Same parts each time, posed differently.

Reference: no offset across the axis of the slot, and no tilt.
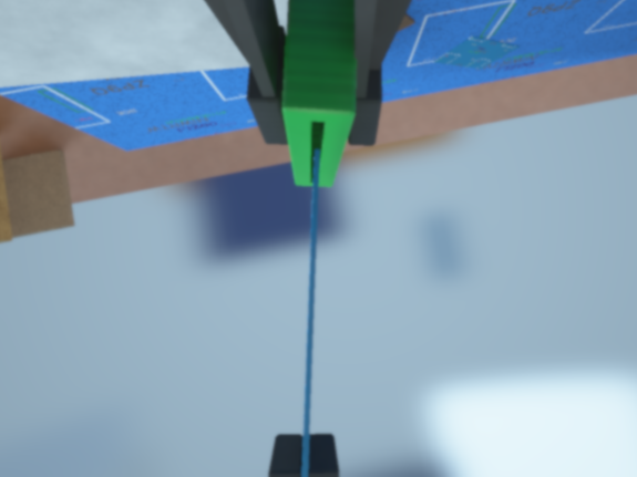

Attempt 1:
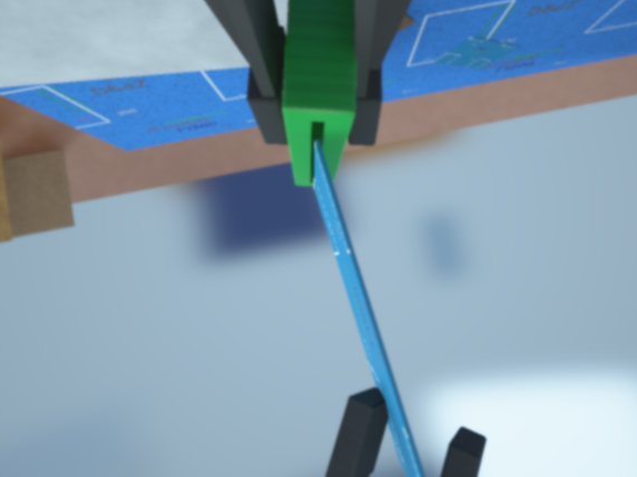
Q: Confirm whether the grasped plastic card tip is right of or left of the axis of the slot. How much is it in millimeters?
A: 0 mm

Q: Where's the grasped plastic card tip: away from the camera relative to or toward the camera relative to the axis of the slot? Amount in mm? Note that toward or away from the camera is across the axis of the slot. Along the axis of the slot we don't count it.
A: 7 mm away

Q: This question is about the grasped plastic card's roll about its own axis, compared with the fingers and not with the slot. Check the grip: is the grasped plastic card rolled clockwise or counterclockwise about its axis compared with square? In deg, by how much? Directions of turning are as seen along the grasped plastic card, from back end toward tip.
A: 34.0° clockwise

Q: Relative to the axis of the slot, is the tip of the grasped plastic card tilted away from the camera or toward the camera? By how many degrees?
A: 0.4° toward
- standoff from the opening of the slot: 0 mm

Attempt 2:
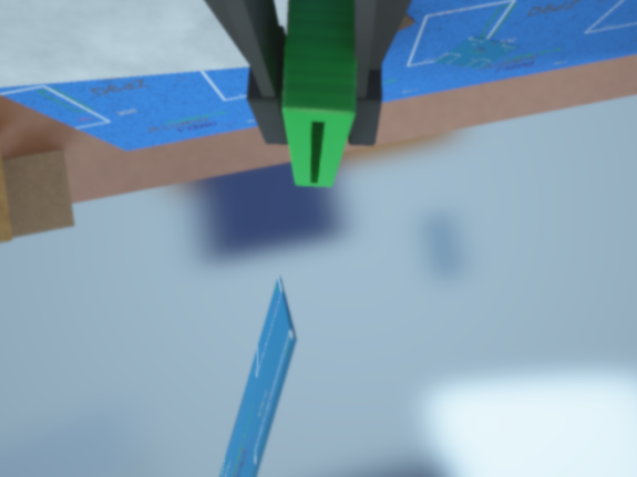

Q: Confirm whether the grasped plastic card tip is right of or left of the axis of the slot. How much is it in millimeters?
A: 6 mm left

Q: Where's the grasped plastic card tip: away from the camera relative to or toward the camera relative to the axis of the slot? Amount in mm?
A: 3 mm away

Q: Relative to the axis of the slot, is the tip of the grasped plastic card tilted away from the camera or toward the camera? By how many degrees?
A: 7.5° toward
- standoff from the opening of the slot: 32 mm

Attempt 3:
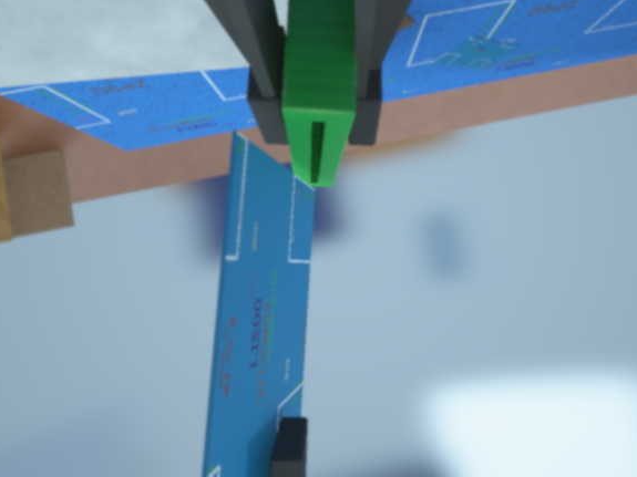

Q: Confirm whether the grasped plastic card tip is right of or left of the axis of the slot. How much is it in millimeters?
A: 7 mm left

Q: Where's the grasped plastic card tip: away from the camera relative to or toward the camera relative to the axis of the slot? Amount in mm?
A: 1 mm away

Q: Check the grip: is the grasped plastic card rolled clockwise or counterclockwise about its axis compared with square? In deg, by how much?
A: 12.0° counterclockwise

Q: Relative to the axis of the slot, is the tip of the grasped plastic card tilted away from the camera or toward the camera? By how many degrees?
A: 0.0°
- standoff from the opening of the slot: 2 mm

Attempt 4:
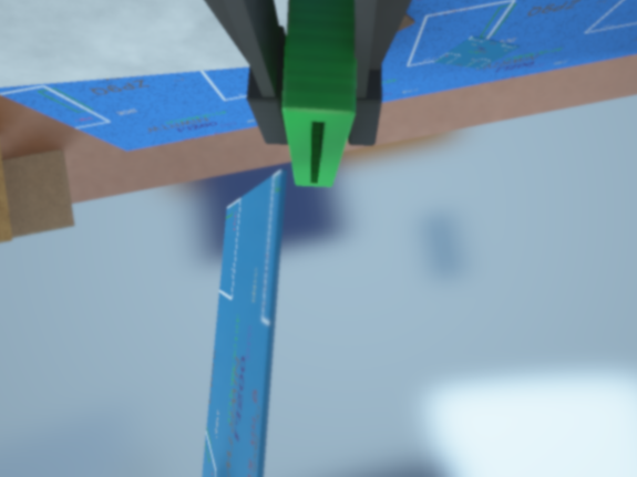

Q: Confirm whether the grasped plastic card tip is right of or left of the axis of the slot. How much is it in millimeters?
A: 14 mm left

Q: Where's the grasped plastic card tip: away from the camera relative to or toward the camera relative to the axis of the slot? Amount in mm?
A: 10 mm toward
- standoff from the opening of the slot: 10 mm

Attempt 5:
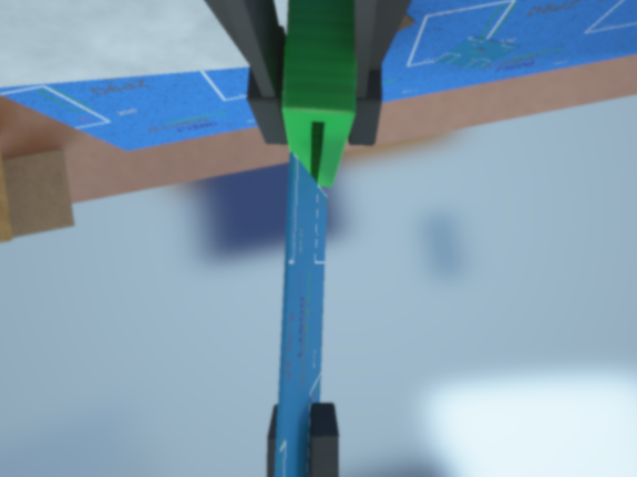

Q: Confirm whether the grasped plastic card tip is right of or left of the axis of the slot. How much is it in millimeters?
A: 1 mm left

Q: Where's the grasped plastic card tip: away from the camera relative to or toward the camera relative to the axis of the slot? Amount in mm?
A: 12 mm away

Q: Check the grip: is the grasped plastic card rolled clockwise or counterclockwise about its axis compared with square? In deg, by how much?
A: 9.6° counterclockwise

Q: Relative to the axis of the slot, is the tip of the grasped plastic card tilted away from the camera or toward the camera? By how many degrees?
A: 0.0°
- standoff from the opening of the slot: 2 mm

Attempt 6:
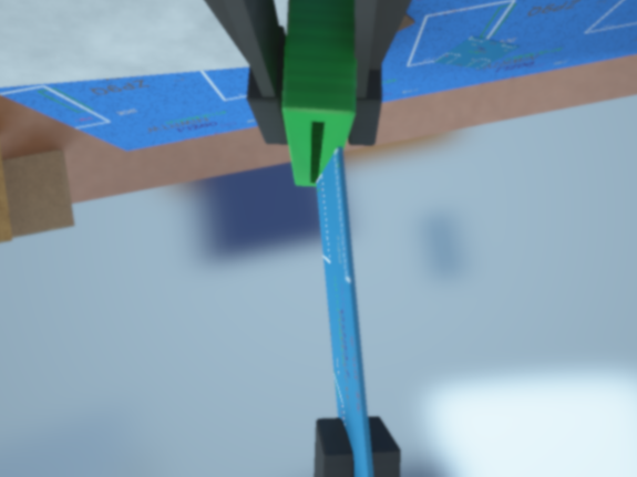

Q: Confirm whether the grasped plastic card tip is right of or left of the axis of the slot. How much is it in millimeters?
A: 2 mm right

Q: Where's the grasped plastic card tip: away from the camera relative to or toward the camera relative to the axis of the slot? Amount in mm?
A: 4 mm toward

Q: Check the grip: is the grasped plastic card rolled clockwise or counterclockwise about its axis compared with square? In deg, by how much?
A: 1.9° counterclockwise

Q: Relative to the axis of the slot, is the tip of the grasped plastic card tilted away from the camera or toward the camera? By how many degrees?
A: 5.5° toward
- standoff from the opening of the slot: 3 mm

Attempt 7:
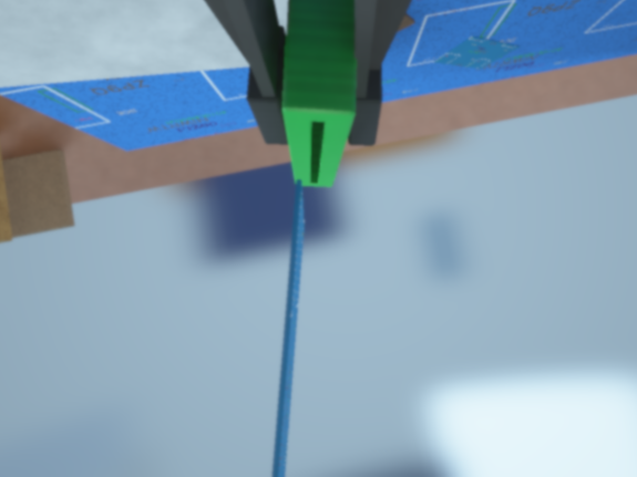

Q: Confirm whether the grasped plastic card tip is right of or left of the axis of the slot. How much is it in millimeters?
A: 3 mm left

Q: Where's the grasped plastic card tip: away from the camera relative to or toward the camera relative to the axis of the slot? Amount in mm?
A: 1 mm toward

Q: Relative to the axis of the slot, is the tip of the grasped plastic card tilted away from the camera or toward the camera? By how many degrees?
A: 3.9° away
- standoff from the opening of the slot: 12 mm
